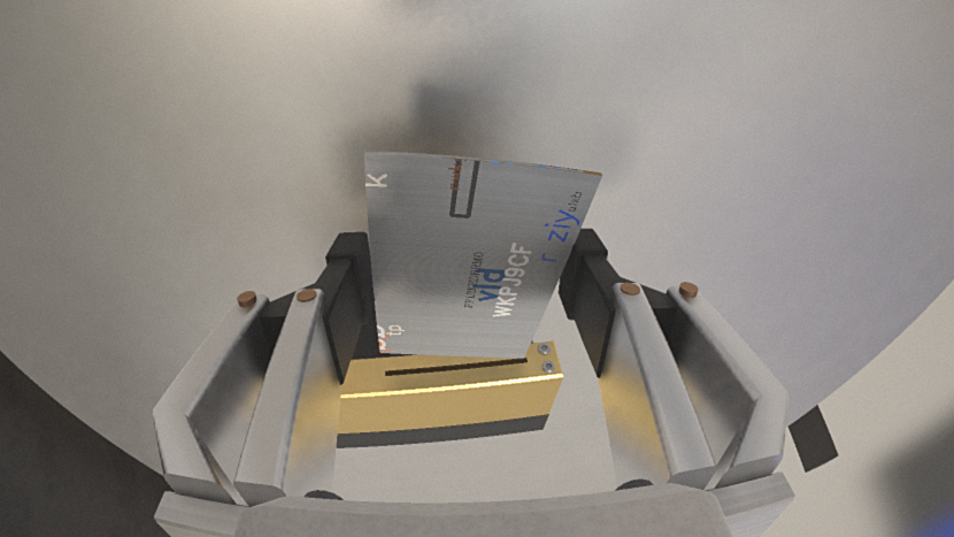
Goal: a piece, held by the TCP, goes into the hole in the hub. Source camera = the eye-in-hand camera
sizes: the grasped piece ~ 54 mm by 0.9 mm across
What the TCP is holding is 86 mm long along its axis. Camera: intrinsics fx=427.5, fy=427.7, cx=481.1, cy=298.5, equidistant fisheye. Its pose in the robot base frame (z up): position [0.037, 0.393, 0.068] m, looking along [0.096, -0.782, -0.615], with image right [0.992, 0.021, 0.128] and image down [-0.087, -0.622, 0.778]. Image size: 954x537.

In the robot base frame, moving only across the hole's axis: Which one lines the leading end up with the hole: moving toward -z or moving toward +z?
+z
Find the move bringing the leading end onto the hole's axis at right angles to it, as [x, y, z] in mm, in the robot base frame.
[1.0, 0.0, 1.3]
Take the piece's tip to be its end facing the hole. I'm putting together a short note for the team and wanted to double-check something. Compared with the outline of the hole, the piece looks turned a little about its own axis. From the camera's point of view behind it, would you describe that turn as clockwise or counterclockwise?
Clockwise
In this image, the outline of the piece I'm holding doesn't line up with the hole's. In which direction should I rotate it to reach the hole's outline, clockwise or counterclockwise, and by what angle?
Counterclockwise, 4.9°.
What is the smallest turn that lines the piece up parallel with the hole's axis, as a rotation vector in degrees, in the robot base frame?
[-2, 0, 7]
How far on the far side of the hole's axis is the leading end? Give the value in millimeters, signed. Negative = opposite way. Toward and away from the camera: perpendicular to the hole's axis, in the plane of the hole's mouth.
1.3
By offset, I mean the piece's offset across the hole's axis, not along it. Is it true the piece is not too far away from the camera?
No
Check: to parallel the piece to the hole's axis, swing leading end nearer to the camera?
yes
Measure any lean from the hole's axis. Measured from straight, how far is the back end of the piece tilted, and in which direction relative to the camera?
1.9°, toward the camera
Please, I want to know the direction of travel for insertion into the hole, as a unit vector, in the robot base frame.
[0.00, -1.00, 0.00]
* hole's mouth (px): (456, 367)
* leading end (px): (452, 355)
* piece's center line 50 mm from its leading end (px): (468, 266)
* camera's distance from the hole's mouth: 16.5 cm
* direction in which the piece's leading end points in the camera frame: [-0.14, 0.60, 0.79]
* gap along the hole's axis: 6.9 mm
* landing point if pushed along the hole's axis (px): (453, 364)
